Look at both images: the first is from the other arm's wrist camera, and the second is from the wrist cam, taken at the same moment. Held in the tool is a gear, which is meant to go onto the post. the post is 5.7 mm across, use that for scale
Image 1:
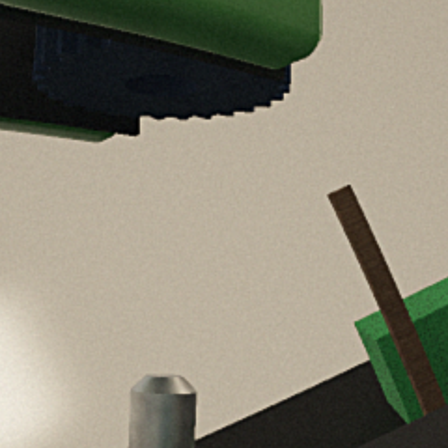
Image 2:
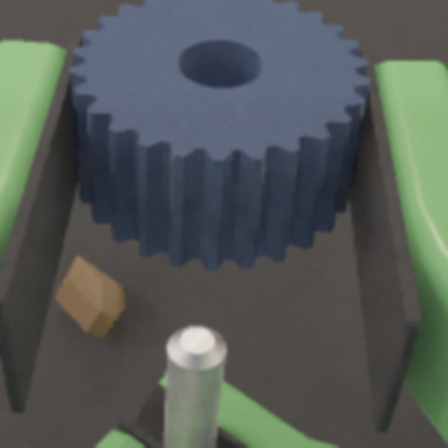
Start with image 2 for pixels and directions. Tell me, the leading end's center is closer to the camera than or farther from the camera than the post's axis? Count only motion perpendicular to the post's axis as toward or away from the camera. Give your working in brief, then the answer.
Image 2: leading end at (214, 171), post at (197, 340)
Image 1: leading end at (161, 86), post at (164, 375)
Let g be the gap along the axis, d the offset away from image 2's camera, and s the offset to the right in image 2
s ≈ 0.4 mm
In image 2 it looks 13.8 mm out along the axis: 0.61 g + 0.79 d = 13.8
In image 1 it looks 24.4 mm out along the axis: 1.0 g + 0.04 d - 0.08 s = 24.4
Solving: g = 24.5 mm, d = -1.4 mm
Answer: Closer
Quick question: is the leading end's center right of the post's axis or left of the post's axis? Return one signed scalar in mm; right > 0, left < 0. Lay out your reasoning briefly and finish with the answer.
Leading end at (214, 171), post at (197, 340)
Gap along the axis ≈ 24.6 mm
Pushed straight on, it lands at (200, 352)
Its miss has a component of 4.2 px right
Scale that way ≈ 10.5 px/mm
Offset = 4.2 / 10.5 = 0.4 mm
Answer: 0.4
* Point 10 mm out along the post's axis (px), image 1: (168, 257)
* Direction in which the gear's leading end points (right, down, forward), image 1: [-0.03, 1.00, 0.04]
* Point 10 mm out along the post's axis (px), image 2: (202, 275)
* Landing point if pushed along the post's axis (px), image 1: (150, 376)
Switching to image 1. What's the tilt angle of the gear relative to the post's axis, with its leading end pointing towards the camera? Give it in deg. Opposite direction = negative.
1
